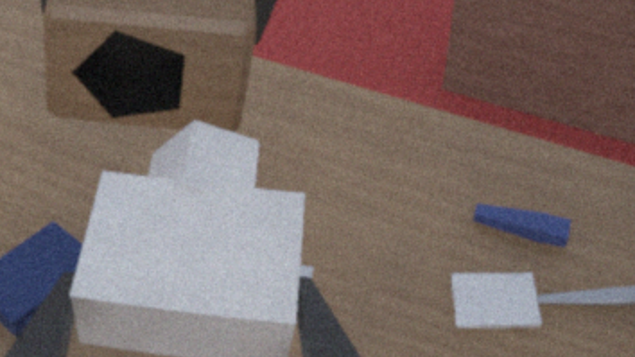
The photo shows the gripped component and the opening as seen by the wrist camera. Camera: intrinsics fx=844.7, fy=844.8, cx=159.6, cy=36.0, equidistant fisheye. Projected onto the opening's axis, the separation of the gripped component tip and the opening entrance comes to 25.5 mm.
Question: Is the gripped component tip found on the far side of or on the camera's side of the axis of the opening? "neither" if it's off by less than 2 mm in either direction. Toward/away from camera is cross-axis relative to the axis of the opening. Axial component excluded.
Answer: neither
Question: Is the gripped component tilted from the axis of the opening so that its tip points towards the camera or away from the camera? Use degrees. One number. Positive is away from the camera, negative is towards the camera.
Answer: -4
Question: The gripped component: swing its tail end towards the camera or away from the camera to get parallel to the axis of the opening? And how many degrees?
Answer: towards, 4°
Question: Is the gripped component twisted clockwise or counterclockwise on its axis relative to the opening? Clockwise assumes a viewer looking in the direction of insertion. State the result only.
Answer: counterclockwise
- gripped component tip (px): [210, 156]
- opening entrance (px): [132, 78]
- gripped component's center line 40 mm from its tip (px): [187, 300]
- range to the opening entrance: 22.1 cm
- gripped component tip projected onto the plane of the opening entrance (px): [213, 86]
